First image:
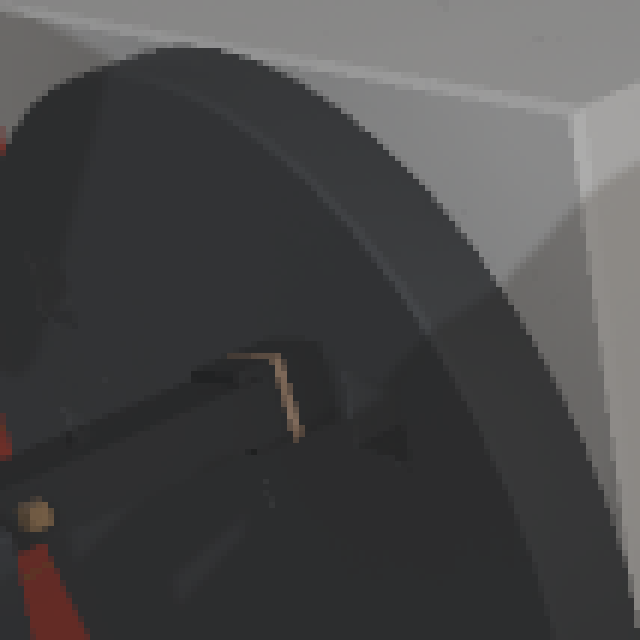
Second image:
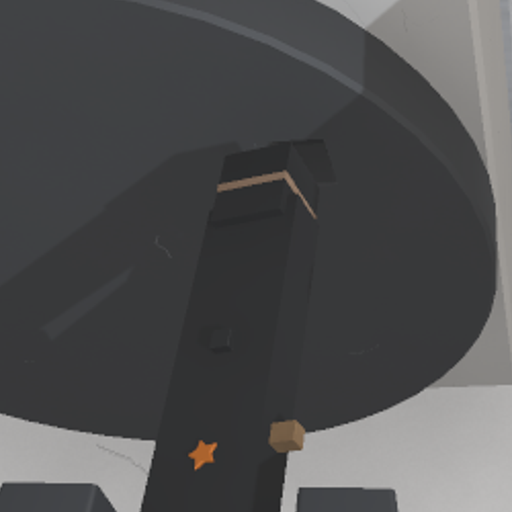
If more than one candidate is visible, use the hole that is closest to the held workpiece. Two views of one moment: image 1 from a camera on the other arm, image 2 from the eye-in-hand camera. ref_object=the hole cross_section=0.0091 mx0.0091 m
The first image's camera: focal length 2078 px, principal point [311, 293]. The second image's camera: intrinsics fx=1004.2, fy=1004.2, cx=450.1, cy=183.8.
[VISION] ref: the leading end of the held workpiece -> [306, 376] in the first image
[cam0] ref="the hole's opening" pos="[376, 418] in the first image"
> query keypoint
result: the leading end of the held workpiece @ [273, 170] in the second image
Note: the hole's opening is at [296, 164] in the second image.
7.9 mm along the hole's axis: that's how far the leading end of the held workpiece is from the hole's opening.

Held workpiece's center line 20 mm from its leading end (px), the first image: [148, 445]
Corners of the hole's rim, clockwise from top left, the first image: [343, 370], [397, 389], [410, 466], [357, 445]
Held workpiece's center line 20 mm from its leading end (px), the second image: [249, 304]
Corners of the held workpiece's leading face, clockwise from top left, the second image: [228, 154], [290, 141], [317, 185], [257, 197]
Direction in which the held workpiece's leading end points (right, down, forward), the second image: [0.02, -0.75, 0.66]
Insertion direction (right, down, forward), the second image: [0.02, -0.77, 0.63]
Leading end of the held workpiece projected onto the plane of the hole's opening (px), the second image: [281, 123]
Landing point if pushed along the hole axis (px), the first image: [364, 349]

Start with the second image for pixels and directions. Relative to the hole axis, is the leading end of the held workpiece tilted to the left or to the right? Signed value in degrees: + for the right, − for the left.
1

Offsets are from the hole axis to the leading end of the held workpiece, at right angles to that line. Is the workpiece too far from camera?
No

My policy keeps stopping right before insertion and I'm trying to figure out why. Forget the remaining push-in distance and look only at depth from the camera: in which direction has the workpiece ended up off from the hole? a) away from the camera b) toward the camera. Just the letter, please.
b

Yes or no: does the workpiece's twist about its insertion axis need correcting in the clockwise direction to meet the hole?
Yes

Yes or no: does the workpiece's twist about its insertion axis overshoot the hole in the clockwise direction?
No

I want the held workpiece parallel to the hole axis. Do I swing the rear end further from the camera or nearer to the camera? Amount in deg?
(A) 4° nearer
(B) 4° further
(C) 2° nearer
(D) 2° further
D

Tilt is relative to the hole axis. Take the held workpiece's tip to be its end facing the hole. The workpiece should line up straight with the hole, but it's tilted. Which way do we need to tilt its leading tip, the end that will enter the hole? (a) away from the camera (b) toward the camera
b

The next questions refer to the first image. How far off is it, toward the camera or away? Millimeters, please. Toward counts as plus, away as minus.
+3.8 mm

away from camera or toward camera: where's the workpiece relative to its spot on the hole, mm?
toward camera, 3.8 mm
